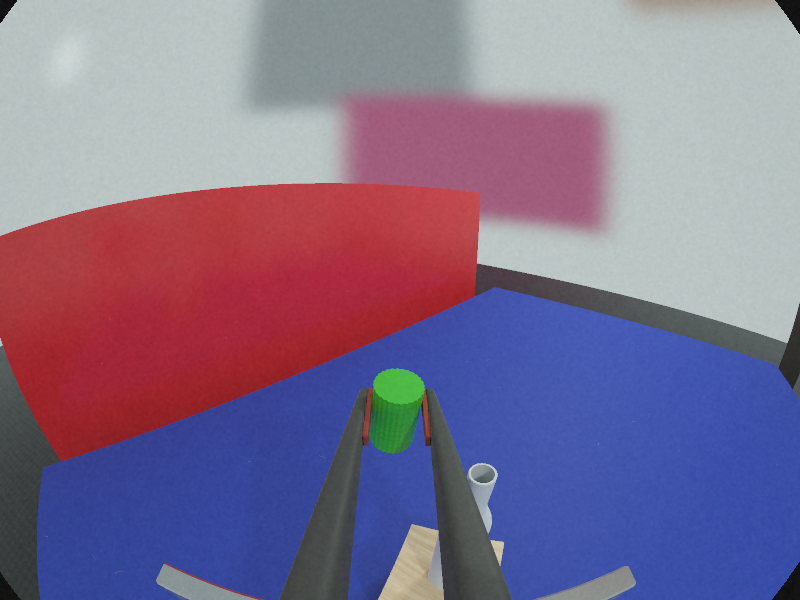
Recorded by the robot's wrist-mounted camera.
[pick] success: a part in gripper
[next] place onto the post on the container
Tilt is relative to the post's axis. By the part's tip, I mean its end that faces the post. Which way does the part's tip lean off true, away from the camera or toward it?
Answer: Away

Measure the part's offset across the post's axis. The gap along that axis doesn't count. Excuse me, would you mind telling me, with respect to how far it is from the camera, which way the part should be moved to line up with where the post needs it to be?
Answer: Nearer the camera

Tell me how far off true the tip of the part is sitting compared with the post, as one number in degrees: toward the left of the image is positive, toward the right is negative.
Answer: 7°

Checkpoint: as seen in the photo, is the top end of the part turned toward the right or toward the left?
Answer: right

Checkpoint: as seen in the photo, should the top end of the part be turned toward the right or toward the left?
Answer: left

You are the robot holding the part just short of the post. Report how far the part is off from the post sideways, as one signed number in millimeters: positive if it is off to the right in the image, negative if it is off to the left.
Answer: -39.7 mm

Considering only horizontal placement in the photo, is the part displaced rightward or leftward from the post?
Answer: It's displaced leftward.
